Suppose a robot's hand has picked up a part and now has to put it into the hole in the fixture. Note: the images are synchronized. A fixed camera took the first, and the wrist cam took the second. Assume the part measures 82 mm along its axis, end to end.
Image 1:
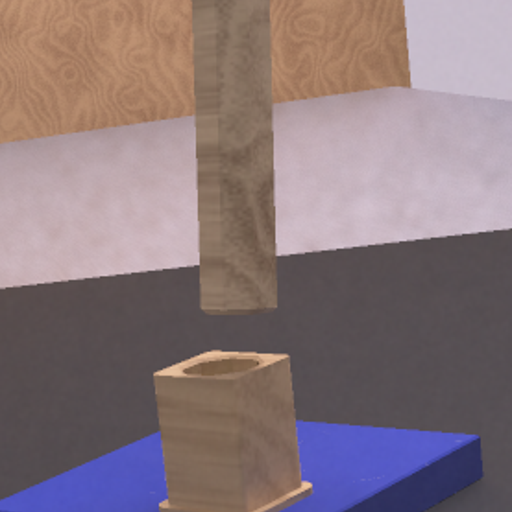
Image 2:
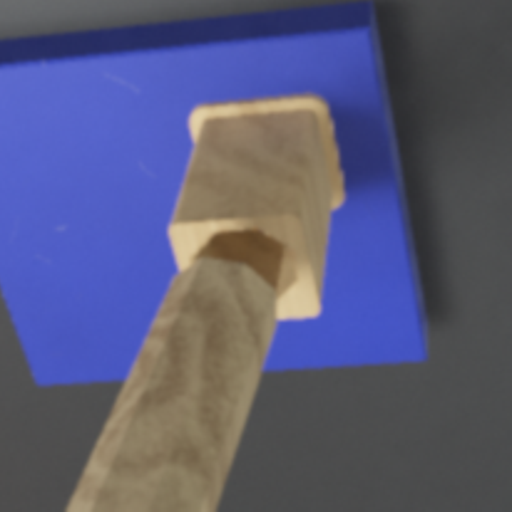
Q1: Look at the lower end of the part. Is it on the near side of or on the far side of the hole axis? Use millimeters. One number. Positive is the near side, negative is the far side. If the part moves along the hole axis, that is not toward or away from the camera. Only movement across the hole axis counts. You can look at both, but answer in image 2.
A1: 5.8

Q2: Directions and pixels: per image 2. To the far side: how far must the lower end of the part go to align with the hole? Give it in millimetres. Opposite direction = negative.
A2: 5.8

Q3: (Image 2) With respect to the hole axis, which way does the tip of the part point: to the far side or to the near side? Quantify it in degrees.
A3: 3° to the near side

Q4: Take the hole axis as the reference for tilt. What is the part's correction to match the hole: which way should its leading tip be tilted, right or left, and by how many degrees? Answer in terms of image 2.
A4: Left, 7 degrees

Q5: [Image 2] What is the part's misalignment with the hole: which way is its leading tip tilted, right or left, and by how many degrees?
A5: Right, 7 degrees

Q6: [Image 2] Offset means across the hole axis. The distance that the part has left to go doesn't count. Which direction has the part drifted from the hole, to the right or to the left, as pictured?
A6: It has drifted to the left.

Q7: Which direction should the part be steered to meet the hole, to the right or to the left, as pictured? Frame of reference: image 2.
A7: It should be steered to the right.
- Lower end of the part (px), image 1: [239, 312]
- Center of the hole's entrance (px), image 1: [221, 364]
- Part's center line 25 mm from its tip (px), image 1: [235, 184]
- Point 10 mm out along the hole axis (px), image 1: [215, 316]
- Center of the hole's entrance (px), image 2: [245, 271]
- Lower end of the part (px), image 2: [228, 293]
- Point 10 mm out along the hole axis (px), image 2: [235, 320]
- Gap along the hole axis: 11.1 mm
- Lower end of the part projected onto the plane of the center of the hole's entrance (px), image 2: [239, 240]
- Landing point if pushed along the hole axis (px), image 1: [245, 366]
